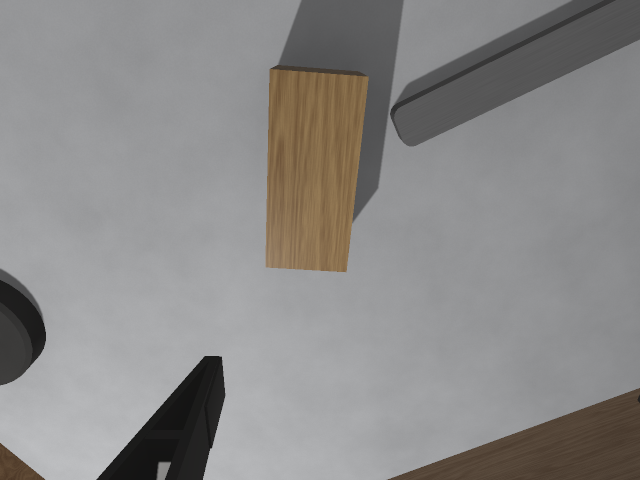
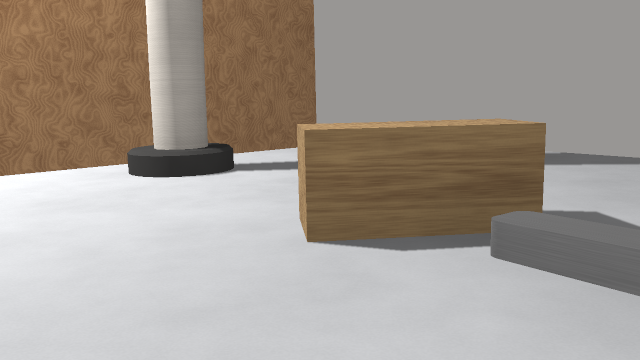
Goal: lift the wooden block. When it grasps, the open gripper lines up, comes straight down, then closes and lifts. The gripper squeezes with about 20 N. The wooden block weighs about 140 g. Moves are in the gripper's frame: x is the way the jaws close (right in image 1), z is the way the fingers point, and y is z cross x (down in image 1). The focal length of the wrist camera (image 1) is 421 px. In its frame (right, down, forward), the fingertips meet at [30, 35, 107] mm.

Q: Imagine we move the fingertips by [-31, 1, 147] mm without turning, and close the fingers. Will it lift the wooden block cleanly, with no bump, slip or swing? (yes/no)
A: yes
